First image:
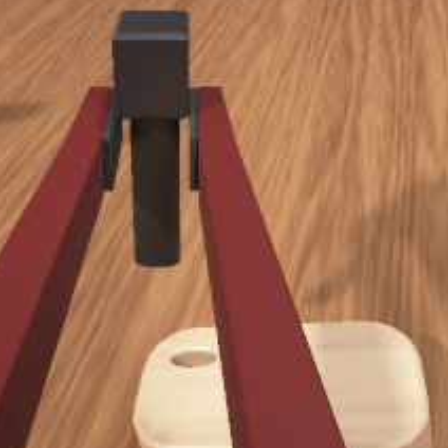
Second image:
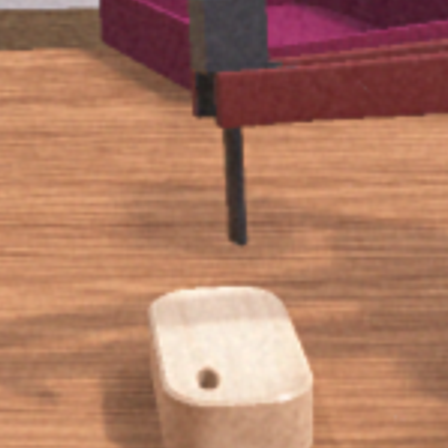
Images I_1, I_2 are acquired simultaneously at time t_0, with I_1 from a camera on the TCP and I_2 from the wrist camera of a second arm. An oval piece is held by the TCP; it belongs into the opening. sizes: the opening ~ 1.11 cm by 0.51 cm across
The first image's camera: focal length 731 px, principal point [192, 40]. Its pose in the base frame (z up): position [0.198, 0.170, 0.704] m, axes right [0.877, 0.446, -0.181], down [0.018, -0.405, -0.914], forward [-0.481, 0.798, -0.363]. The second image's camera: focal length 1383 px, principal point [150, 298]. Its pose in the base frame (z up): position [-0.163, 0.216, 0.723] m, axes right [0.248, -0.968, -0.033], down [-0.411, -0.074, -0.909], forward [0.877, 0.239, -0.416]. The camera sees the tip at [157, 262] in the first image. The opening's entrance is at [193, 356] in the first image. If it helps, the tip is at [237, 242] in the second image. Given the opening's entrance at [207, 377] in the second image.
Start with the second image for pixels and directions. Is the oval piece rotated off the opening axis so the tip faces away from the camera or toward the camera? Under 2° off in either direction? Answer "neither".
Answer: toward

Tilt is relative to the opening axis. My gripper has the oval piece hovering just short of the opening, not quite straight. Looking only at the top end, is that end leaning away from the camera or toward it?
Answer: Away from the camera.

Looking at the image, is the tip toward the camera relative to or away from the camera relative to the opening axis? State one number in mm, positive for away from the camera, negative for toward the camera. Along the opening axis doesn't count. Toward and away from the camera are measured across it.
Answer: 0.5

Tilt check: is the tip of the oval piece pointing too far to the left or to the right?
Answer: right

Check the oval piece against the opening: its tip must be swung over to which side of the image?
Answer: Left

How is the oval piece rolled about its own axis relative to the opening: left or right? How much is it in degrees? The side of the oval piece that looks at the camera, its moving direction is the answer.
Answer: right, 8°
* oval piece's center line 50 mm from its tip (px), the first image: [152, 45]
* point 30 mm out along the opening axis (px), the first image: [169, 255]
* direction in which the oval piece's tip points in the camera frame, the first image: [0.00, 0.92, 0.38]
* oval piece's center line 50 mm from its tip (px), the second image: [227, 15]
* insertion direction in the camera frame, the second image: [0.03, 0.91, 0.42]
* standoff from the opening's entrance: 34.1 mm
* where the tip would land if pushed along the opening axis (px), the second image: [238, 376]
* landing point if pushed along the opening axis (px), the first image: [187, 382]
